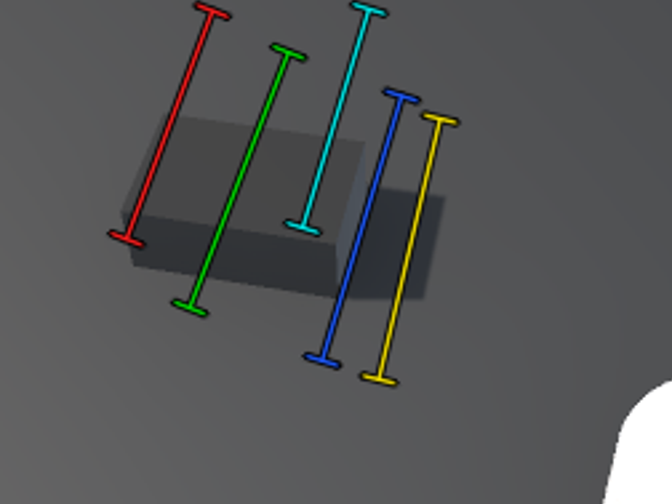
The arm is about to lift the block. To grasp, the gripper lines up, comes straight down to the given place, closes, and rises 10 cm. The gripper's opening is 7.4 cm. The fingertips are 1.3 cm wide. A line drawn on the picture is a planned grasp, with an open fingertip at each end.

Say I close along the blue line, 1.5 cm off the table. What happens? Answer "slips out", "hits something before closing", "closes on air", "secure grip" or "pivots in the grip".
secure grip
